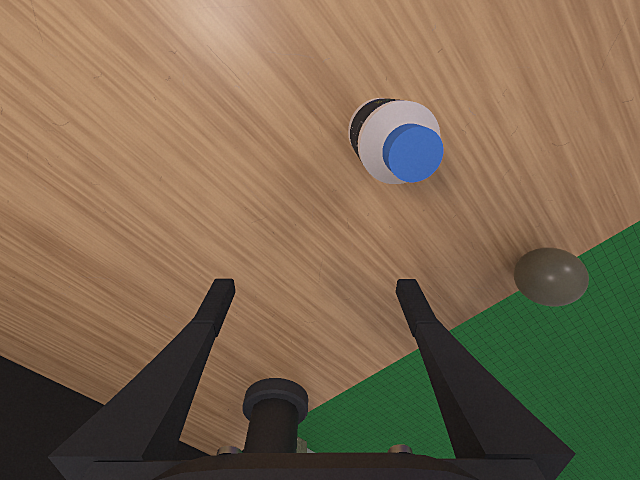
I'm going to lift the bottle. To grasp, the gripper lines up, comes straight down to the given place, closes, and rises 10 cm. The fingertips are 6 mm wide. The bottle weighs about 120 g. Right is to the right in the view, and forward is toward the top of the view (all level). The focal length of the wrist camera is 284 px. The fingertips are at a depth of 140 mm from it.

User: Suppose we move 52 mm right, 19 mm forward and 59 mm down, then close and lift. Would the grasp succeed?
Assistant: No.

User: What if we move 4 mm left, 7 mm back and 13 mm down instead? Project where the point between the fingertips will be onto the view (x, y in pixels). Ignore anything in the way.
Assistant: (307, 282)

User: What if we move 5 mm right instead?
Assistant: (325, 285)

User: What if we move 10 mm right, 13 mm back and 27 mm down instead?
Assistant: (333, 276)

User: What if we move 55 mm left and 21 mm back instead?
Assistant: (211, 318)
